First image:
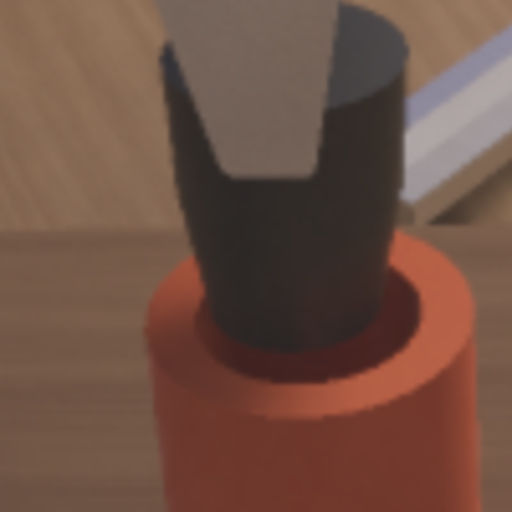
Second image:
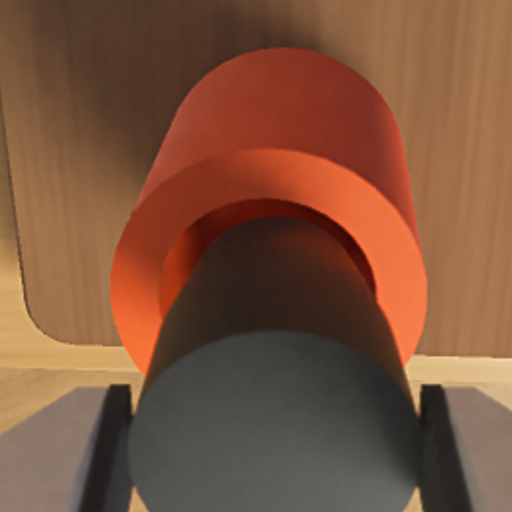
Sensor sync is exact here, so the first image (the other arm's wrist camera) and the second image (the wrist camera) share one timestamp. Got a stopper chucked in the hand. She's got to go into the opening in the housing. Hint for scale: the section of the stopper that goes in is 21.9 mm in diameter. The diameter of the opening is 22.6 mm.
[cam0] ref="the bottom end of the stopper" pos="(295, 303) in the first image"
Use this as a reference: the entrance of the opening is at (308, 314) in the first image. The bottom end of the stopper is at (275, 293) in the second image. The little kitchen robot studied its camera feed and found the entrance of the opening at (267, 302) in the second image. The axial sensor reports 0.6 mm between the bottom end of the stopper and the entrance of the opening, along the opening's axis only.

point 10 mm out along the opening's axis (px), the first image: (301, 230)
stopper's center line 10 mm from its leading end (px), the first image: (291, 217)
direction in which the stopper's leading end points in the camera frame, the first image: [0.03, 0.83, 0.55]
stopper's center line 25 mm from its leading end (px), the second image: (275, 436)
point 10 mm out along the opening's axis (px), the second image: (261, 349)
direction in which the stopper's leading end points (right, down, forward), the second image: [0.00, -0.53, 0.85]
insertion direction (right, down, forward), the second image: [0.05, -0.51, 0.86]
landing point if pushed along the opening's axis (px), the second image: (276, 290)
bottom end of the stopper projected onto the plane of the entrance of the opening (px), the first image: (295, 309)

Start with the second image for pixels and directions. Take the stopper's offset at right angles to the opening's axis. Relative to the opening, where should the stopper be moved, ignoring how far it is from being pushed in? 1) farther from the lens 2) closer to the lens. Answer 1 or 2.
1

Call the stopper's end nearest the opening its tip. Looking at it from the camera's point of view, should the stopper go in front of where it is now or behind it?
behind

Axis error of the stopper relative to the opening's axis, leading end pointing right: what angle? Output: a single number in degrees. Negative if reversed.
-3.1

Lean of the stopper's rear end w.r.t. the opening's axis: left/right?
right

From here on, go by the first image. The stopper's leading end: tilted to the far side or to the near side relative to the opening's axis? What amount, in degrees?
near side, 2.7°

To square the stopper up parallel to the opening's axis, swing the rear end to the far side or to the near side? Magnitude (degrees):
near side, 2.7°
